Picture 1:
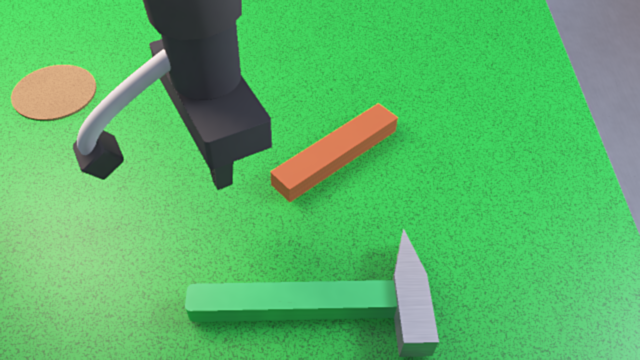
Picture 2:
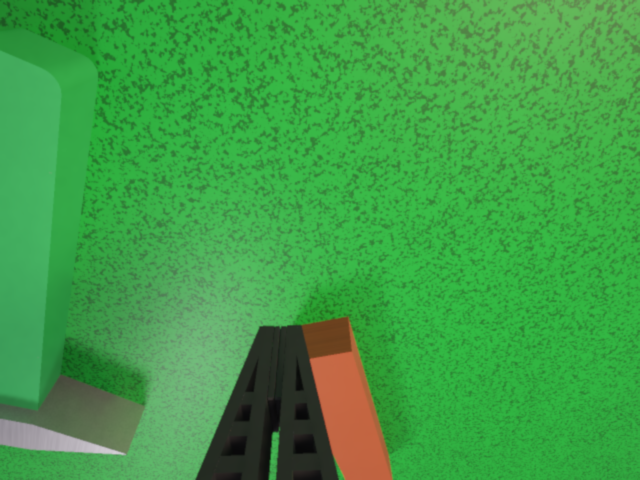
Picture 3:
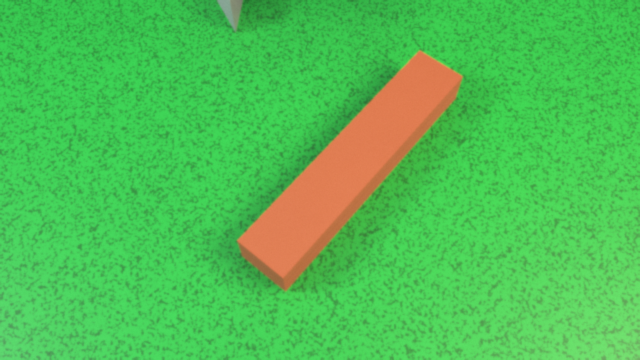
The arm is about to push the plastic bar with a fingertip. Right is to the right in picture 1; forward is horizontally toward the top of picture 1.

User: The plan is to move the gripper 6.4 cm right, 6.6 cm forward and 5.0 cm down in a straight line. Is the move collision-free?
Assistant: No
